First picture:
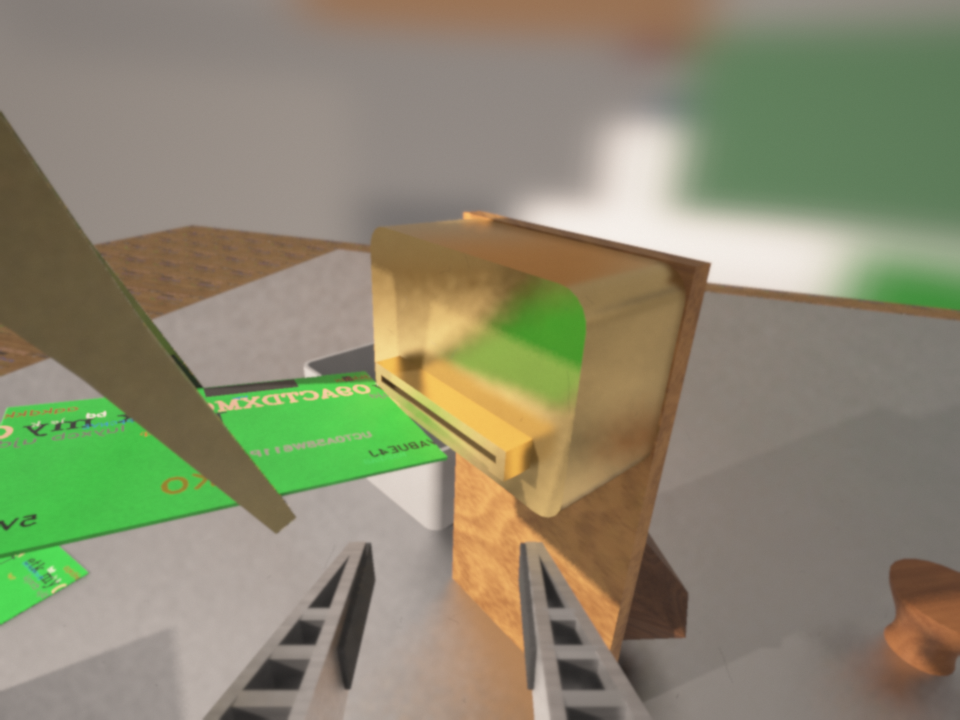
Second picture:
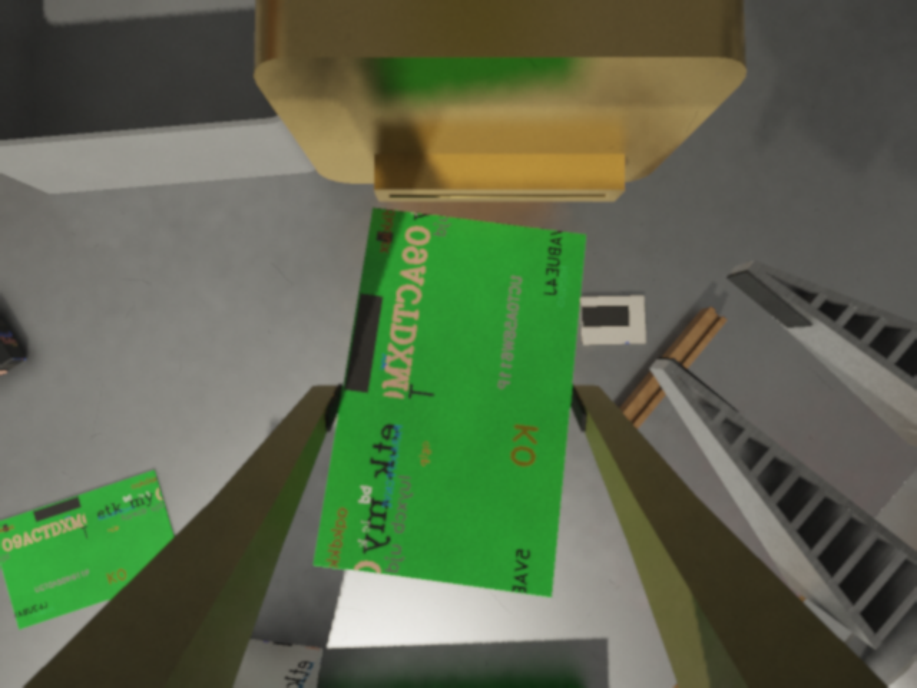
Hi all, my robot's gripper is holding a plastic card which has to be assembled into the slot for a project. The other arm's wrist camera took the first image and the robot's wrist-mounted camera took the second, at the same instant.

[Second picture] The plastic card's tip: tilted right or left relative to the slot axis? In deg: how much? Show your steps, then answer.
Tip at (479, 221)
50 mm back along its center line: (453, 420)
If it were straight, that would be at (479, 421)
The difference has a component of 25.4 px left
At about 4.15 px/mm, that's 25.4 / 4.15 = 6.1 mm
Its tail end leans asin(6.1 / 50) = 7° that way, so its tip points right
Answer: 7 degrees right

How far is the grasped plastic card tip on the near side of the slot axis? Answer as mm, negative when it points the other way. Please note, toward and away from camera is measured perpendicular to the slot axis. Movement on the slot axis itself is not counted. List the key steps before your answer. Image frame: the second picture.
The second picture: tip at (479, 221), slot at (497, 196)
The first picture: tip at (400, 409), slot at (430, 414)
Let g be the gap along the axis, d the offset away from the second picture's camera, and s the offset to the right in the second picture
s ≈ -4.8 mm
In the second picture it looks 5.9 mm out along the axis: 0.95 g + 0.31 d + 0.01 s = 5.9
In the first picture it looks -4.1 mm across the axis (down is positive): 0.84 d + 0.53 s = -4.1
Solving: g = 6.9 mm, d = -1.9 mm
Answer: 1.9

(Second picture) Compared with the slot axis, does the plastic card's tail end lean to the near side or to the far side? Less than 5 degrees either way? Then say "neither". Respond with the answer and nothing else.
near side
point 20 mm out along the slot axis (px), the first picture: (367, 436)
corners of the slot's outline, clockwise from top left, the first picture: (381, 375), (495, 456), (494, 463), (381, 381)
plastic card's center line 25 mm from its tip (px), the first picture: (310, 422)
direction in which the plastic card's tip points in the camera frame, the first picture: [0.83, -0.08, 0.55]
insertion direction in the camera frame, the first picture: [0.76, -0.23, 0.60]
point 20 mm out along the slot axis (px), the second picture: (498, 273)
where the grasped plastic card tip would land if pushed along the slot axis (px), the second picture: (479, 194)
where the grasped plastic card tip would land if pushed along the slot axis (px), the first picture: (421, 402)
